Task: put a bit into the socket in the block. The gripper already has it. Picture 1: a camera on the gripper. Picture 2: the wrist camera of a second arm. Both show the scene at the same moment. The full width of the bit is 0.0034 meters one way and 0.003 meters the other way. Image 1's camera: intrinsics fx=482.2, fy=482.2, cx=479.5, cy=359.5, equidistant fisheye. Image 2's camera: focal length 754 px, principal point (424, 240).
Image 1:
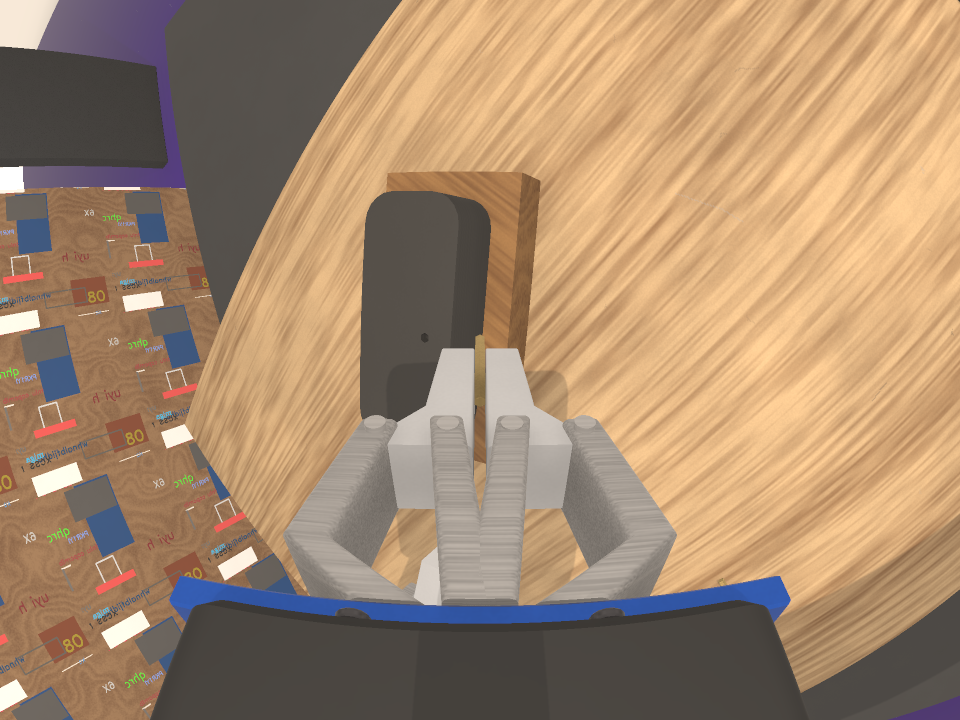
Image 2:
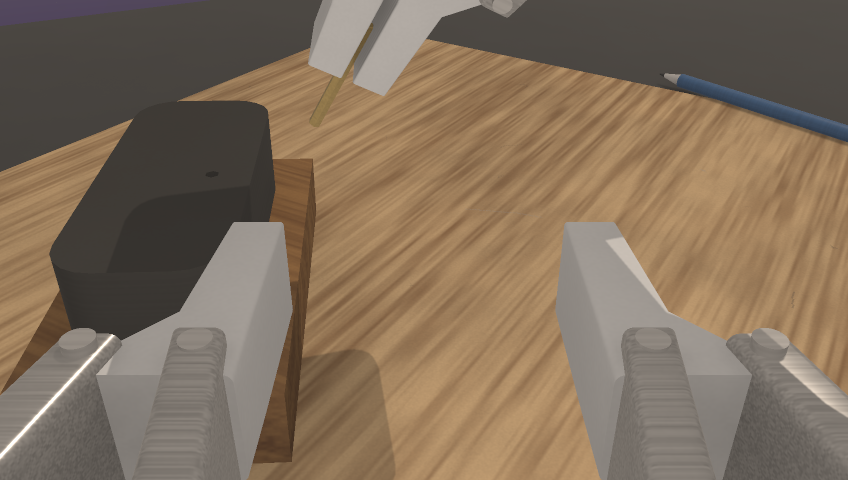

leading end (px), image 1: (479, 338)
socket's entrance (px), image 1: (424, 337)
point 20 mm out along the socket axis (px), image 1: (393, 346)
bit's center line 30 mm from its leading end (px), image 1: (479, 390)
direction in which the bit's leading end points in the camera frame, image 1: [0.00, -0.50, 0.86]
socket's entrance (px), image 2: (212, 174)
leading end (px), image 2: (314, 123)
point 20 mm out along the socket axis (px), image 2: (202, 105)
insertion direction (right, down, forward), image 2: [-0.02, 0.85, 0.53]
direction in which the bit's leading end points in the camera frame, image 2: [-0.47, 0.59, 0.65]
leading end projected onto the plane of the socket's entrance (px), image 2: (316, 162)
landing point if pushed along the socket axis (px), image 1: (495, 333)

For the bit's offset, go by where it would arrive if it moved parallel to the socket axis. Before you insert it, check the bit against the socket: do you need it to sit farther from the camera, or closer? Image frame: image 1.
Farther

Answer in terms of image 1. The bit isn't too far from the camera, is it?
No, it isn't.

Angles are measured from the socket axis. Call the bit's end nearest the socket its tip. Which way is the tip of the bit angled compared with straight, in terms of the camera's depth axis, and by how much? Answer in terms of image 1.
Away from the camera, 18°

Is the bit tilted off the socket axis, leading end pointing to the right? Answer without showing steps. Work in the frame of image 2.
no

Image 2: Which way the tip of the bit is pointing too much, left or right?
It points too much to the left.
